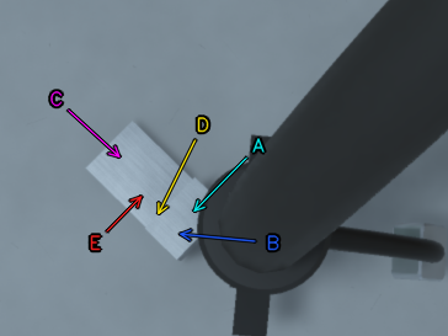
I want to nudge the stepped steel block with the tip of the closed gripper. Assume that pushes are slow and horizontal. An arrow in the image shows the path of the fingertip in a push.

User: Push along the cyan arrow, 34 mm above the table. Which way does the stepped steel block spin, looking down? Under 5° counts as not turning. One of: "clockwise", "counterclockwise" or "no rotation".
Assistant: clockwise
